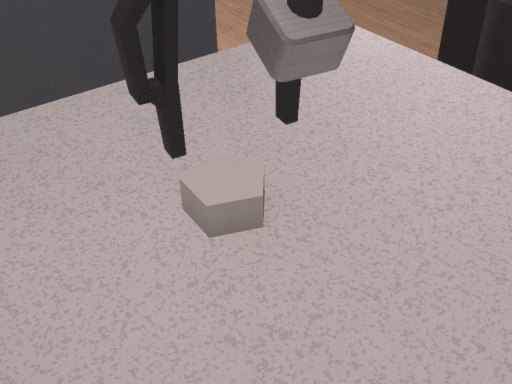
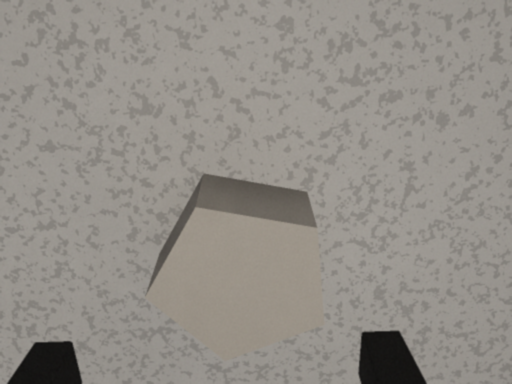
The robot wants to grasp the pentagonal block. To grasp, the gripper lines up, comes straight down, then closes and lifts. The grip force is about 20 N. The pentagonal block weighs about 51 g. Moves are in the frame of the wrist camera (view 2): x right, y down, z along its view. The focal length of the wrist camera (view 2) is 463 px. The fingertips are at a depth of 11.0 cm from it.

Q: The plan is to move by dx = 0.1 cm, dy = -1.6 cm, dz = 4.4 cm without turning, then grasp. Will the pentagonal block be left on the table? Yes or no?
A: No

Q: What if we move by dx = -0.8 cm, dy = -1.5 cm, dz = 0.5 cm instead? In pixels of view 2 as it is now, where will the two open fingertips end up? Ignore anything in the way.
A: [54, 294] and [324, 285]
